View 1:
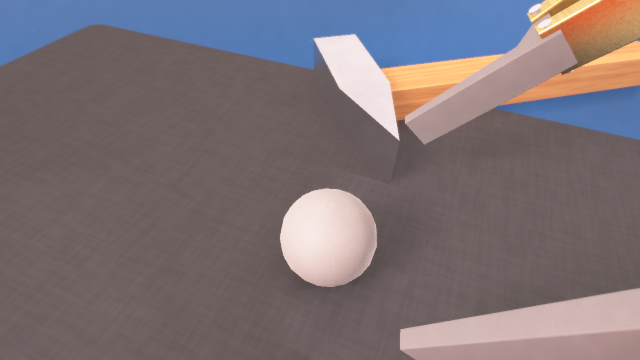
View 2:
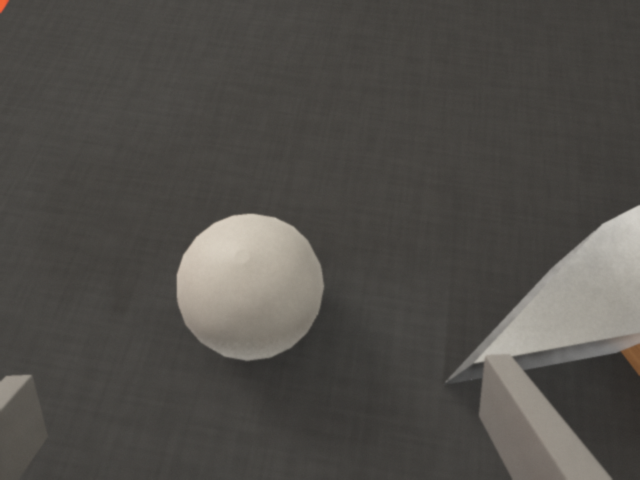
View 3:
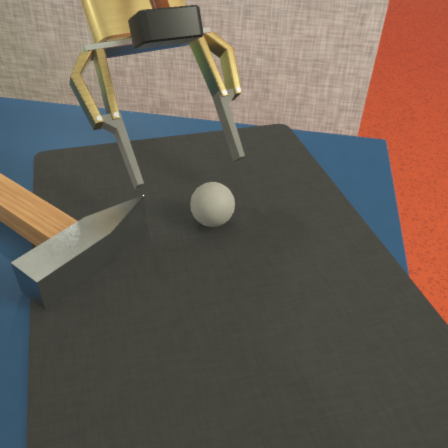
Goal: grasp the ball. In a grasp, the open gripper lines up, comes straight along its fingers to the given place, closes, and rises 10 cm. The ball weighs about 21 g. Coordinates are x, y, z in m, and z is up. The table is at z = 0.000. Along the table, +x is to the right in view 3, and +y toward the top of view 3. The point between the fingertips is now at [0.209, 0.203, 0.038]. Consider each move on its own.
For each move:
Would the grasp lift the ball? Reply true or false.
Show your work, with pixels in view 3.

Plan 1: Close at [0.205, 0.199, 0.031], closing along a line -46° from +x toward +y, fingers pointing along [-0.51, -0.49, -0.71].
Open fingertips: [154, 159] and [223, 203]
Their height above the table: 0.031 m
Way in: a finger hits the ball at [231, 200].
Answer: false

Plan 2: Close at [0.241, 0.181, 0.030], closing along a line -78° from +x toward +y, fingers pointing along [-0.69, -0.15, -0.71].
Open fingertips: [214, 164] and [238, 227]
Their height above the table: 0.030 m
Way in: clear.
The fingers overlap it by 0.005 m from their tips.
They meet a corner or a slope.
That's too steep for friction to hold.
Answer: false
